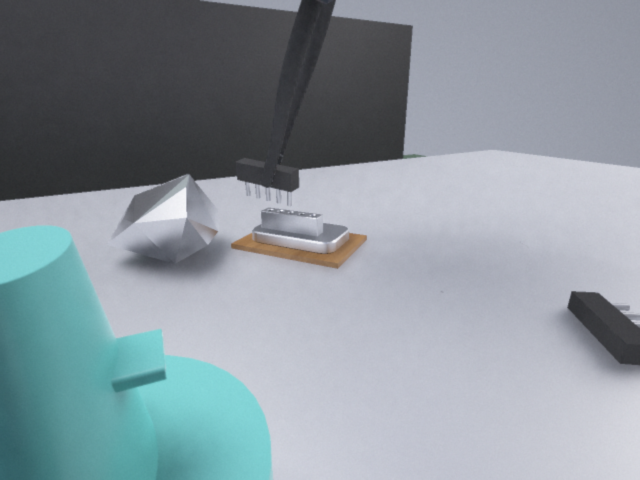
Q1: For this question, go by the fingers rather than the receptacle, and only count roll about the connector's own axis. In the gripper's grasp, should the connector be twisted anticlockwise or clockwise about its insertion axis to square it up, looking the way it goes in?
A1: Anticlockwise

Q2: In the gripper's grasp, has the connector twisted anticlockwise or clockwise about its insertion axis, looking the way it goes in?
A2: Clockwise

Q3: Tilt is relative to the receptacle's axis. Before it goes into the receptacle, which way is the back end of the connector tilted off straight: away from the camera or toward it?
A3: The back end is tilted 9° toward the camera.

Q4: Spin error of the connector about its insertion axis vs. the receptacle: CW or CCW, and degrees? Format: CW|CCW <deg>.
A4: CW 4

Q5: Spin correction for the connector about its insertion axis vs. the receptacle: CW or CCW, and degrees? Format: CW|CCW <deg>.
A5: CCW 4

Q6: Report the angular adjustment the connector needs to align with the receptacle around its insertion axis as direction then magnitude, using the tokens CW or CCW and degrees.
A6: CCW 4

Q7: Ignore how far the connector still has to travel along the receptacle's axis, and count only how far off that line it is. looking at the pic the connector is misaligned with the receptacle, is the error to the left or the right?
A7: to the left
